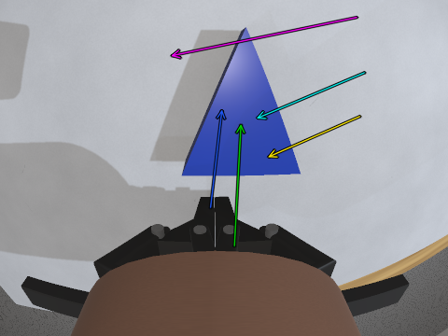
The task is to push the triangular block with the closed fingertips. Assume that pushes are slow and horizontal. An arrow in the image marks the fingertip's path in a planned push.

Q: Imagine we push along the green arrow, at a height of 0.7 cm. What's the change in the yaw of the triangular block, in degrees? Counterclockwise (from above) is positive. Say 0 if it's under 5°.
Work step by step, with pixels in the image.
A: The push goes from [234, 246] to [240, 125].
In the image, it goes mostly up.
The center of mass is at [242, 124].
The push's line passes through the center of mass.
Pushing up, through the center of mass, slides it with almost no turn.
Answer: 0
